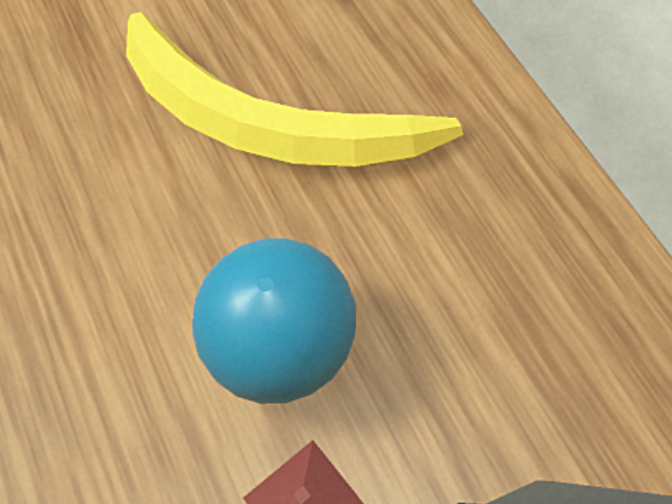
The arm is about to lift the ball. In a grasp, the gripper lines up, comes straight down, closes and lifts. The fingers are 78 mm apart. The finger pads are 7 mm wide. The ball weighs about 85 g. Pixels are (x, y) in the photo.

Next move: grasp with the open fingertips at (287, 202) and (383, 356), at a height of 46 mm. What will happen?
It slips out as the fingers close.
